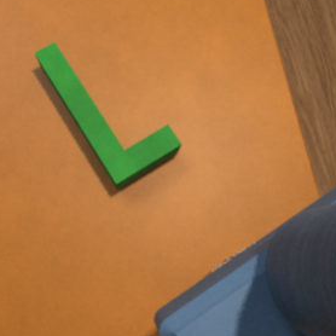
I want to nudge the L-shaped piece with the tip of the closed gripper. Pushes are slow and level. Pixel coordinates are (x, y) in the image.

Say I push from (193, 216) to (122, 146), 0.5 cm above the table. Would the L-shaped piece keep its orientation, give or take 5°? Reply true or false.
true
